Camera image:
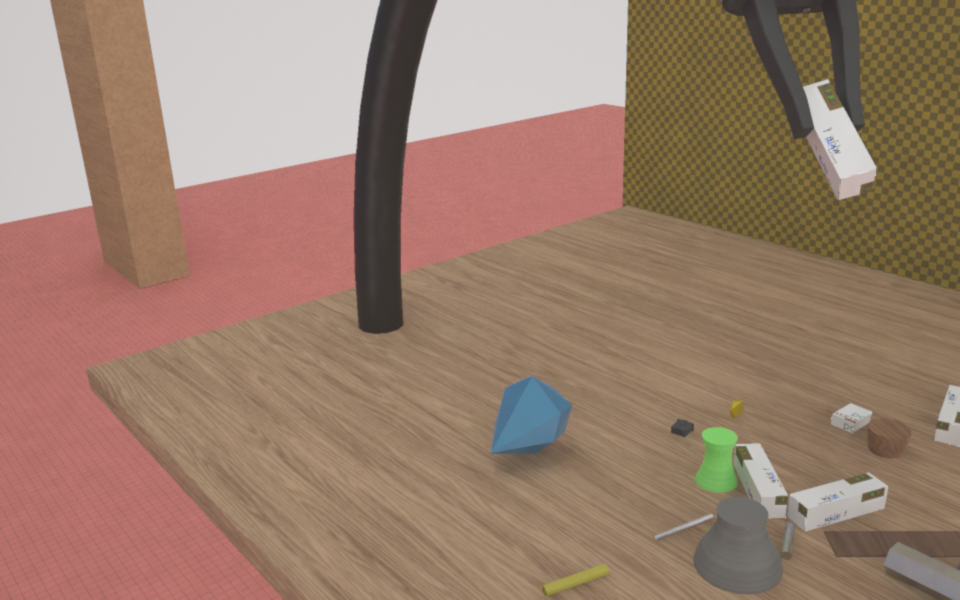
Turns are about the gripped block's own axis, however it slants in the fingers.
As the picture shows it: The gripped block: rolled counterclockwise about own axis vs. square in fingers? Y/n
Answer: yes
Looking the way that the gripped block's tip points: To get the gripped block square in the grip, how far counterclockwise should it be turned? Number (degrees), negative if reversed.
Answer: +18
